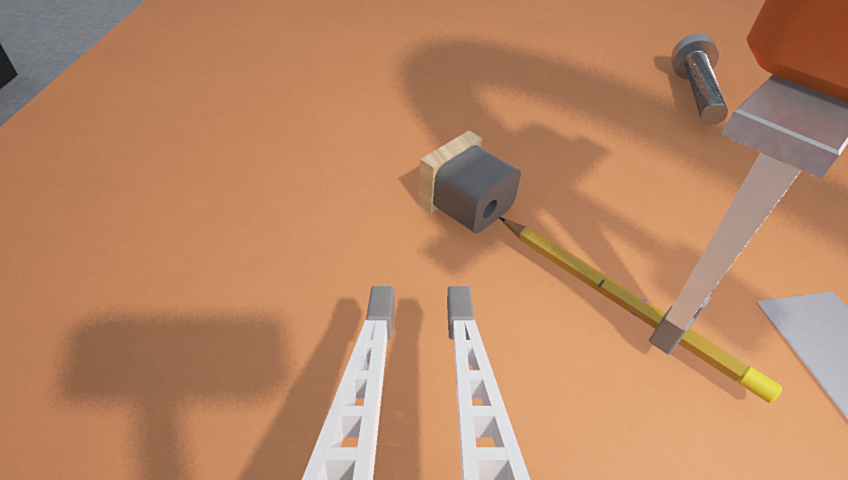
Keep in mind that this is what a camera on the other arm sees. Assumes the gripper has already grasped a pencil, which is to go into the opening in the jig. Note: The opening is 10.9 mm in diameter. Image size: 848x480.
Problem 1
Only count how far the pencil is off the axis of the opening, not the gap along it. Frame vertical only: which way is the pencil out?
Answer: Toward the bottom
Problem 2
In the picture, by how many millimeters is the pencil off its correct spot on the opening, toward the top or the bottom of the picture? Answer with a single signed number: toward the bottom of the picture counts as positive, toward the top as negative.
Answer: +1.0 mm
